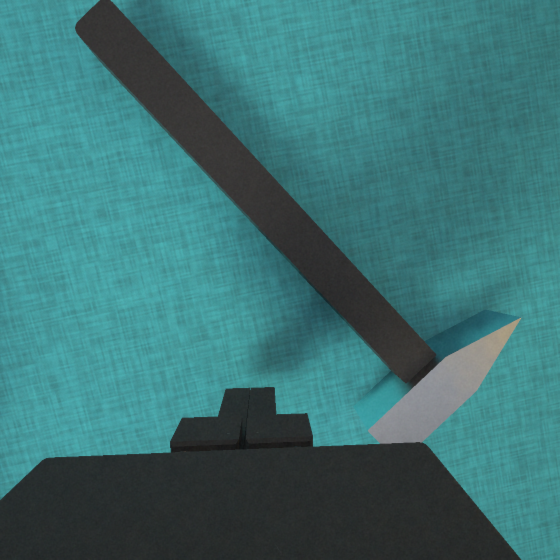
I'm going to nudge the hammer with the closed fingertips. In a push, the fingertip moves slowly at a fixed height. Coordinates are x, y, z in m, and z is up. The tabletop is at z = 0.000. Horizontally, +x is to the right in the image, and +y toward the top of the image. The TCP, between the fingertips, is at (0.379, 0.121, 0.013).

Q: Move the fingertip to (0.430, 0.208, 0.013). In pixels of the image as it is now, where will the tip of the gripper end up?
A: (356, 220)

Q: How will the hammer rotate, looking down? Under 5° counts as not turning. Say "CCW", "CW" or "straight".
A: CW
